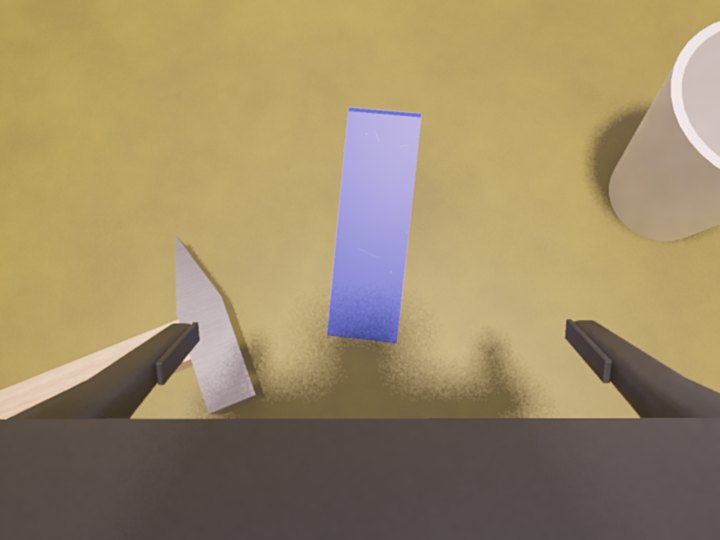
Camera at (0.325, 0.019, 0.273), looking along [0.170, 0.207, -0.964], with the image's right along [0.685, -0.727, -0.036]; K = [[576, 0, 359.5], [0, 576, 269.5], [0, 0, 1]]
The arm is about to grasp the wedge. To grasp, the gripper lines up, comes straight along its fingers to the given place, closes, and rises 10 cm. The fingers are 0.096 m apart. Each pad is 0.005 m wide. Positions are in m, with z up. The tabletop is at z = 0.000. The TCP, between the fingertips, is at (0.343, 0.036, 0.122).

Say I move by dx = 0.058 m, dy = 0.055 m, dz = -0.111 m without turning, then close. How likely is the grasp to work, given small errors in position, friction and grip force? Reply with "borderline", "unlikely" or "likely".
likely

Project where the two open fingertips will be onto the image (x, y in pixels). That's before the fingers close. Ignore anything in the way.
(279, 205) and (477, 202)

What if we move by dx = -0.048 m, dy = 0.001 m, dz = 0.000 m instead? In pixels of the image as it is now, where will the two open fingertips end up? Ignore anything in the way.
(56, 464) and (438, 465)

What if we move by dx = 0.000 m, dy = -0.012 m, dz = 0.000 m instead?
(230, 362) and (602, 360)
